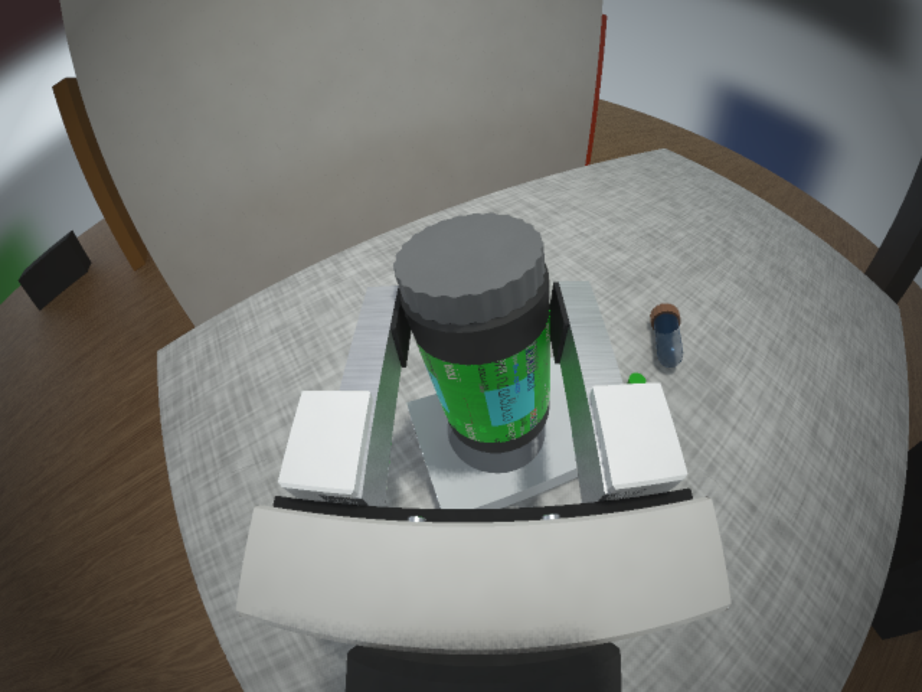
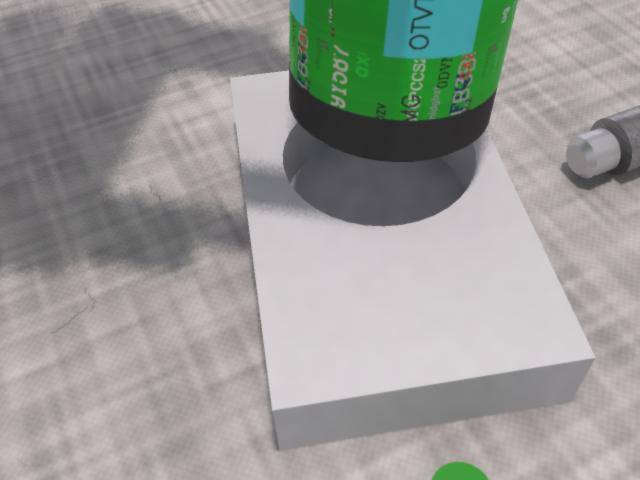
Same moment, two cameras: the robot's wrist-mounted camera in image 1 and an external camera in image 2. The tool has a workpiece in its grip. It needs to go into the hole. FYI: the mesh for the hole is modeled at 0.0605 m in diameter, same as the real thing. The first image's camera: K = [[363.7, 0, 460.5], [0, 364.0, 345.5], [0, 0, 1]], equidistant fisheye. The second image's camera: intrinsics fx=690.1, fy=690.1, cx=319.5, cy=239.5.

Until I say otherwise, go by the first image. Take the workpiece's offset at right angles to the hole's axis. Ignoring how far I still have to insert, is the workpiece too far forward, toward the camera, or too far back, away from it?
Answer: It's too far back.

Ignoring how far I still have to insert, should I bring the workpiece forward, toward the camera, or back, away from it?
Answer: I should bring it forward.

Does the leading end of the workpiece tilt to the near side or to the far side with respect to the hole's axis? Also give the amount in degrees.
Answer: Near side, 1°

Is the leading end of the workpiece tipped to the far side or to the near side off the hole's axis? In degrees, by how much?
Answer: Near side, 1°

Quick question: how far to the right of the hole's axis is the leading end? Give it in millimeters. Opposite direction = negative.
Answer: 0

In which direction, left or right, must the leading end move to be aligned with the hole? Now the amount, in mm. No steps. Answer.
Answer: 0 mm

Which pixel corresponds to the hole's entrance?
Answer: [496, 427]

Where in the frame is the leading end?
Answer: [498, 408]

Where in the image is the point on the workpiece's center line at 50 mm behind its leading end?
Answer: [487, 351]

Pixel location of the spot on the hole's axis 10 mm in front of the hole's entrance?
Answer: [497, 419]

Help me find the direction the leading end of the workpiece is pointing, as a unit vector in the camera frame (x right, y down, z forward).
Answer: [0.18, 0.67, 0.72]

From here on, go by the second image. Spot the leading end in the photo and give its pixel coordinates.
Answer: [388, 107]

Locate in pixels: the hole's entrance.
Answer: [378, 153]

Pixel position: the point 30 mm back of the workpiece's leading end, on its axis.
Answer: [400, 8]

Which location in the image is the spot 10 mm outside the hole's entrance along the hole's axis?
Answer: [379, 129]

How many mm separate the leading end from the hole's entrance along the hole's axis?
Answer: 19 mm

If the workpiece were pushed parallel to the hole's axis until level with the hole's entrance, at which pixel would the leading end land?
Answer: [385, 154]

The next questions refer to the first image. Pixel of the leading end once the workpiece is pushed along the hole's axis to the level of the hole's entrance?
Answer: [496, 424]
